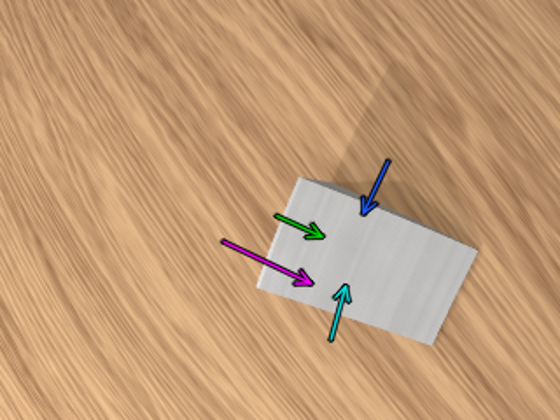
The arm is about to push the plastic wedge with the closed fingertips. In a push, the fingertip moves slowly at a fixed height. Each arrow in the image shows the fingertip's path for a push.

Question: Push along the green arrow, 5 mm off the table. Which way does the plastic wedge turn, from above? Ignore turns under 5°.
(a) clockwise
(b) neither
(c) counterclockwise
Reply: b
